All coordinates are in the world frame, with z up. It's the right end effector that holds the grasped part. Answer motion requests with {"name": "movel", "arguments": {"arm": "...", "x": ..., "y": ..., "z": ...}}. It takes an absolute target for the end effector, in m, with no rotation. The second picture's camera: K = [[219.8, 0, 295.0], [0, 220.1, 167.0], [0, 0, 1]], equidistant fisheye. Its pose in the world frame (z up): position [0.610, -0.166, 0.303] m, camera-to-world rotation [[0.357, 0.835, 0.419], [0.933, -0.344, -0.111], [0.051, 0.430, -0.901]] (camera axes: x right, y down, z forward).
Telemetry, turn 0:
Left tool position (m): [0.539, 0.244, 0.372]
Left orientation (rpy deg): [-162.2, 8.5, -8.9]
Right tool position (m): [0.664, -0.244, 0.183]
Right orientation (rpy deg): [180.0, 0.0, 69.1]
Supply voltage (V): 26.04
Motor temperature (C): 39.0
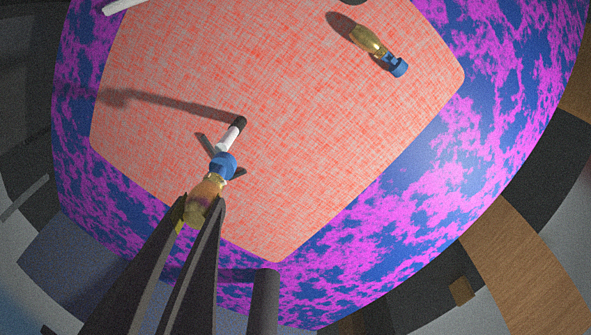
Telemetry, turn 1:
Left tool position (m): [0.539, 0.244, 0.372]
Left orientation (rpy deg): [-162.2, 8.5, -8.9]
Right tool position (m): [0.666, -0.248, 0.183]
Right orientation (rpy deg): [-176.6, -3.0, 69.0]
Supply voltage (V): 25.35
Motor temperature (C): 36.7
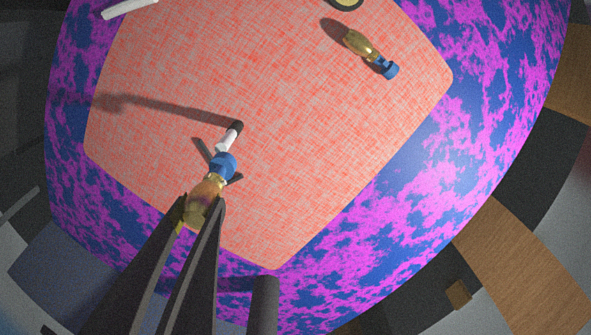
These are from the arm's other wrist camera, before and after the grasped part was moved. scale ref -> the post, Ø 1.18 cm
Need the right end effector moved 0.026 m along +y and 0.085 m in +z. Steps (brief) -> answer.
Now at [0.666, -0.248, 0.183]
Move by [0.000, 0.026, 0.085]
x: 0.666 + 0.000 = 0.666
y: -0.248 + 0.026 = -0.222
z: 0.183 + 0.085 = 0.268
Final answer: {"name": "movel", "arguments": {"arm": "right", "x": 0.666, "y": -0.222, "z": 0.268}}

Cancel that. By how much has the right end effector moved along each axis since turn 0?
[0.002, -0.004, 0.000]
